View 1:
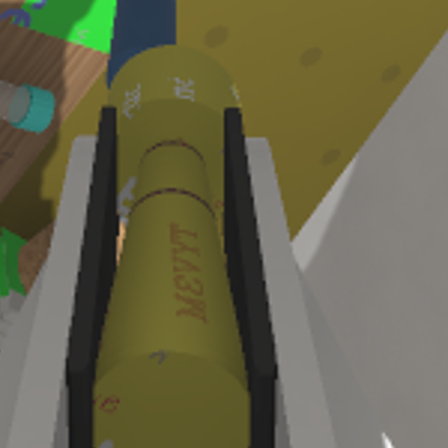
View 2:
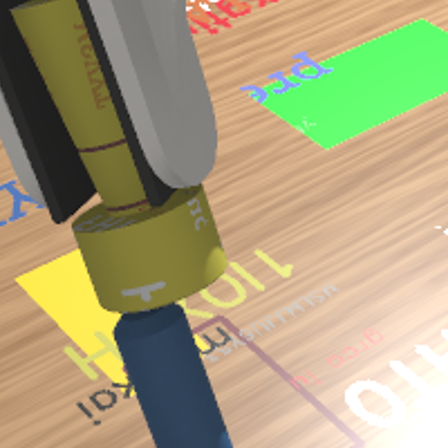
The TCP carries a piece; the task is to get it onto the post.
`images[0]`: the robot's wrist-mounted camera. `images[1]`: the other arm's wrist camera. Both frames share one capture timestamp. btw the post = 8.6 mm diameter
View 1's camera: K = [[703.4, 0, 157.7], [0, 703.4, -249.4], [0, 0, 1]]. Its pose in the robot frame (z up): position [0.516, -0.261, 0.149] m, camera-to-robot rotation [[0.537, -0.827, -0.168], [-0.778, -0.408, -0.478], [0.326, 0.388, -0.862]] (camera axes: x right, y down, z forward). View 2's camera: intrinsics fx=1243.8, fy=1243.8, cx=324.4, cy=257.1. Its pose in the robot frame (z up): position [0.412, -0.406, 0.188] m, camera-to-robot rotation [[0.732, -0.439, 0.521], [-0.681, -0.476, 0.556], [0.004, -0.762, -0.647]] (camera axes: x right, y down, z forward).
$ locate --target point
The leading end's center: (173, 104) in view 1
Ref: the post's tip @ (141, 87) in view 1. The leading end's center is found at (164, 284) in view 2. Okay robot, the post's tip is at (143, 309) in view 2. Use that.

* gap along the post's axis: 2.8 mm
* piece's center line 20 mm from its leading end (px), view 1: (171, 254)
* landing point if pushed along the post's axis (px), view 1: (173, 88)

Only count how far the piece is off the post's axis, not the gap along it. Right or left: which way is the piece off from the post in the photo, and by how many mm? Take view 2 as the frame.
Right, 3.1 mm

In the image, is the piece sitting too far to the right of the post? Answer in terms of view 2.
Yes

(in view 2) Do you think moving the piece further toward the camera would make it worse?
Yes

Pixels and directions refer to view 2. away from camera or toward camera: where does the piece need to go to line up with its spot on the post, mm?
away from camera, 2.1 mm
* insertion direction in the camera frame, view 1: [0.02, -0.19, 0.98]

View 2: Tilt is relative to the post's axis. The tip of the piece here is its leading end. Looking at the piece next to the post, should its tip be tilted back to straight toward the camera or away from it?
Its tip should be tilted back away from the camera.

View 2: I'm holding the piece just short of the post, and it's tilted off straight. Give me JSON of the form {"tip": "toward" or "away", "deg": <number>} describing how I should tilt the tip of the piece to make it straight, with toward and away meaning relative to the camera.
{"tip": "away", "deg": 3}
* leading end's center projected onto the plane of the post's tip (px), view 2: (172, 306)
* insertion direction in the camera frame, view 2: [0.27, 0.89, 0.37]
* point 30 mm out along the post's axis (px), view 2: (51, 59)
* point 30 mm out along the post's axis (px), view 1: (125, 348)
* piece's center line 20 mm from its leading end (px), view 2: (106, 115)

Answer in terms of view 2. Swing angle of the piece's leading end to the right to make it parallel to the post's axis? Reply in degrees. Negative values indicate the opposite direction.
1
